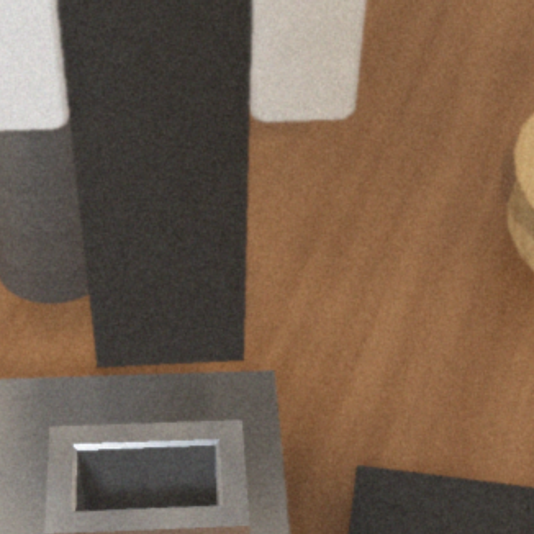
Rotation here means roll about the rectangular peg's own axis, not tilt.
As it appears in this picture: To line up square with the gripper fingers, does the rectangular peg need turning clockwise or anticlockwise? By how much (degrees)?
0.0 degrees
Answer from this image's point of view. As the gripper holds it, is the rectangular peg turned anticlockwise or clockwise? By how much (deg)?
0.0 degrees
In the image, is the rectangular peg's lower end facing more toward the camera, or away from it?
away
